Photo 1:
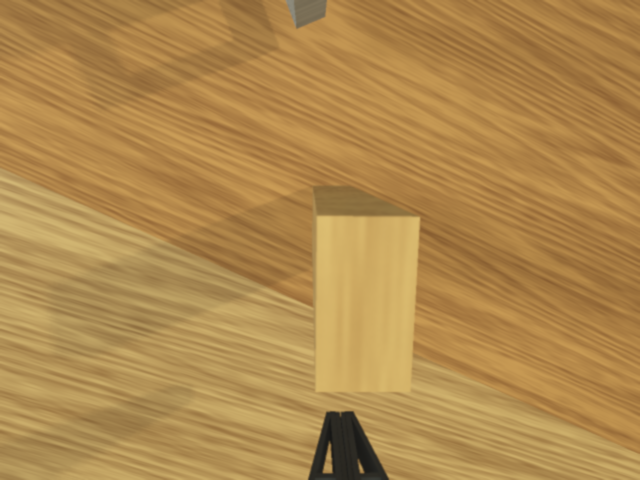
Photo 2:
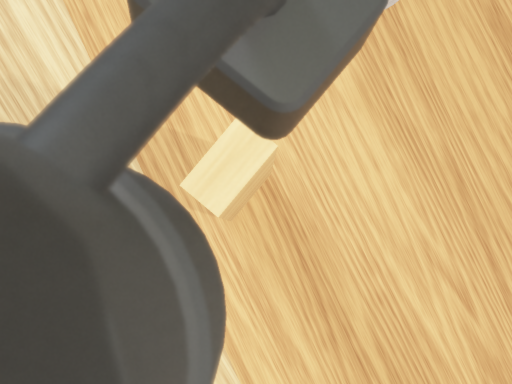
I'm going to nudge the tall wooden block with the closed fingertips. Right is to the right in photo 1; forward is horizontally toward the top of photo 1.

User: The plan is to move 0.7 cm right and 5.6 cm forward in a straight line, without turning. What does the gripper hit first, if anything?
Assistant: The tall wooden block
